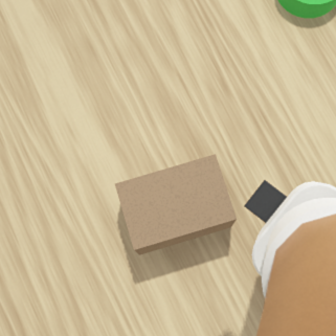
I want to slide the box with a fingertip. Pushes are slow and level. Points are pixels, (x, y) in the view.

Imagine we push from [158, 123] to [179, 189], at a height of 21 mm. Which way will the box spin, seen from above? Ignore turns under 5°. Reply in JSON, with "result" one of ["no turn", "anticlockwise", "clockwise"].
{"result": "clockwise"}
